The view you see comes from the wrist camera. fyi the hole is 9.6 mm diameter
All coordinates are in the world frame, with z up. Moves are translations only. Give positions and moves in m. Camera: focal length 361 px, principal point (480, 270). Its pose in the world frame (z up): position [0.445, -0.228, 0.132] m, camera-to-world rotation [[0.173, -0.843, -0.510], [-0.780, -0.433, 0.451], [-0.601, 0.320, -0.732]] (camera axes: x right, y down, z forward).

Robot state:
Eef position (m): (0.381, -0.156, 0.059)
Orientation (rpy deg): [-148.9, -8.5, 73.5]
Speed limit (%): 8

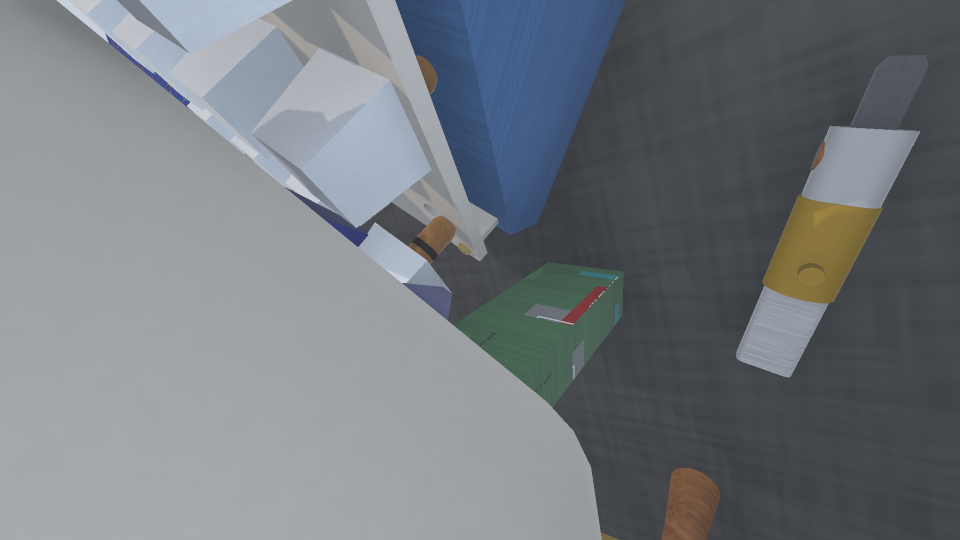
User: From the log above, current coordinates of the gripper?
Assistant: (0.381, -0.156, 0.059)
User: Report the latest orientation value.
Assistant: [-148.9, -8.5, 73.5]
